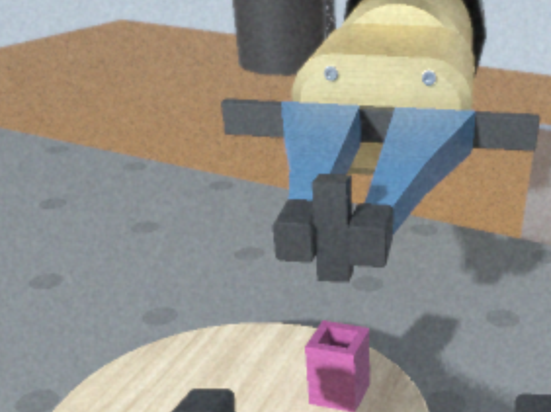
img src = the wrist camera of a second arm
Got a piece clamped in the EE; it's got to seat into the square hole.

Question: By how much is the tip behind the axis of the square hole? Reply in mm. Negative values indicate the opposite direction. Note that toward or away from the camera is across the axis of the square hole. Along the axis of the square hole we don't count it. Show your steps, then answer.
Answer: Tip at (336, 276), square hole at (337, 337)
Gap along the axis ≈ 20.4 mm
Pushed straight in, it lands at (338, 341)
Its miss has a component of 4.4 px toward the viewer
Scale that way ≈ 1.97 px/mm
Offset = 4.4 / 1.97 = 2.2 mm
Answer: -2.2
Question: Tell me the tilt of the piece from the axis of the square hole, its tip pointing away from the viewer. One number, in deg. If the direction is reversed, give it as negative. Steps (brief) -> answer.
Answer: Tip at (336, 276)
20 mm back along its center line: (332, 199)
If it were straight, that would be at (333, 203)
The difference has a component of 4.5 px away from the viewer
At about 1.62 px/mm, that's 4.5 / 1.62 = 2.8 mm
Its top leans asin(2.8 / 20) = 8° that way, so its tip points toward the viewer
Answer: -8
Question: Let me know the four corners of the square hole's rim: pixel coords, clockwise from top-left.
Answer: (328, 326), (357, 331), (347, 348), (317, 342)
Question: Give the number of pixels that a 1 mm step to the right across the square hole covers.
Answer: 3.6
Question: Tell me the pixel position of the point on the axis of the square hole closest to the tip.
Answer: (335, 272)
